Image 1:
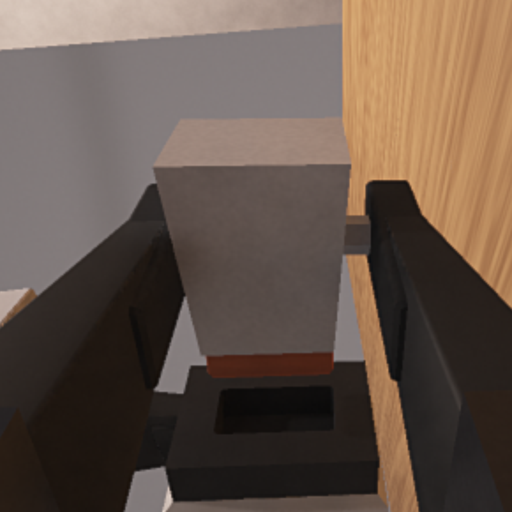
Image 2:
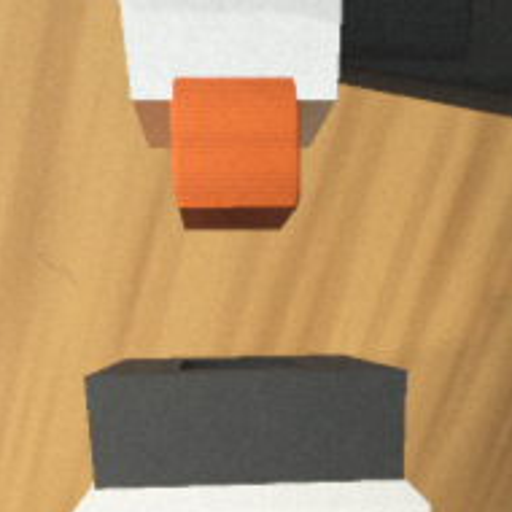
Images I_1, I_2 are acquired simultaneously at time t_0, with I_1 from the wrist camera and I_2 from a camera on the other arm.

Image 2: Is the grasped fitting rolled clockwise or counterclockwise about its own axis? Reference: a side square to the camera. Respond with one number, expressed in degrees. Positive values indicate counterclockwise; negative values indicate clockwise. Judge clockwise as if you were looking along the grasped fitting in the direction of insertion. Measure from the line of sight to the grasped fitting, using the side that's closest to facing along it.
2
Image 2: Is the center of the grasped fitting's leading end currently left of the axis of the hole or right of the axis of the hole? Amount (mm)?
0.0 mm
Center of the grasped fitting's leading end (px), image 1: (272, 356)
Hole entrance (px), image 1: (276, 408)
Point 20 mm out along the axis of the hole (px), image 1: (268, 299)
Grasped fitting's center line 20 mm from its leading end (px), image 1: (263, 231)
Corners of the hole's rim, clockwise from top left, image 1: (220, 389), (333, 385), (336, 430), (212, 434)
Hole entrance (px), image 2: (240, 363)
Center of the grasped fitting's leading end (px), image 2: (235, 220)
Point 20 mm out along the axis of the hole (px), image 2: (229, 65)
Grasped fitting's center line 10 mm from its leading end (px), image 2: (229, 62)
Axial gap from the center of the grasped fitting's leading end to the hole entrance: 10.2 mm
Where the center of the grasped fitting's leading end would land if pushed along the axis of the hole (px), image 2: (240, 363)
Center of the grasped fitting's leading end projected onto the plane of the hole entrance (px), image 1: (276, 408)
